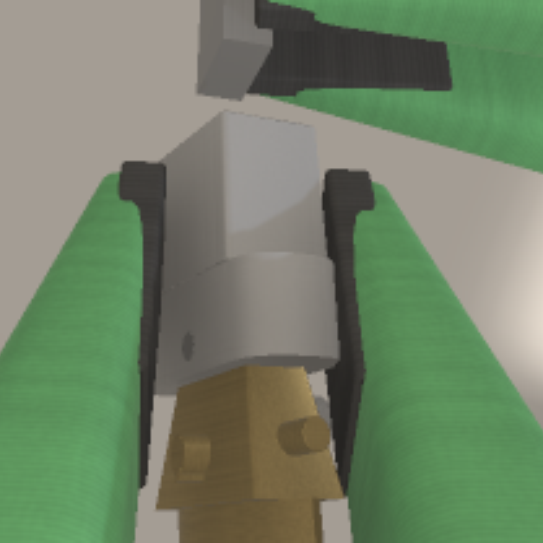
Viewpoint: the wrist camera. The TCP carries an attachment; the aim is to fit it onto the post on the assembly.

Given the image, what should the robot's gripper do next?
Tilt the attachment's back end 3° left and 6° closer to the camera, pivoting on its leading end. Turn it 12° counterclockwise, as seen from its back end. Move the attachment 0.0017 m closer to the camera. Then push it straight on.

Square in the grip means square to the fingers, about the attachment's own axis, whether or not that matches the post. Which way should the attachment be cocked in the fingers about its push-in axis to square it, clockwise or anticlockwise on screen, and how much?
anticlockwise, 25°
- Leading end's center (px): [229, 147]
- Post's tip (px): [232, 71]
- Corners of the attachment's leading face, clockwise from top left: [149, 167], [222, 108], [317, 125], [235, 180]
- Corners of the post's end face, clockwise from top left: [223, 38], [272, 46], [241, 101], [196, 94]
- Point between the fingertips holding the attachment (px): [242, 220]
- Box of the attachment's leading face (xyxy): [149, 108, 317, 180]
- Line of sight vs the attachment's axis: 69°
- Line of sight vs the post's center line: 59°
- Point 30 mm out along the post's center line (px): [230, 271]
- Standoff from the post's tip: 0.0116 m
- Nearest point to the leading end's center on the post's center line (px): [231, 142]
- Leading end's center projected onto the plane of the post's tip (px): [230, 77]
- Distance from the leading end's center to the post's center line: 0.0018 m
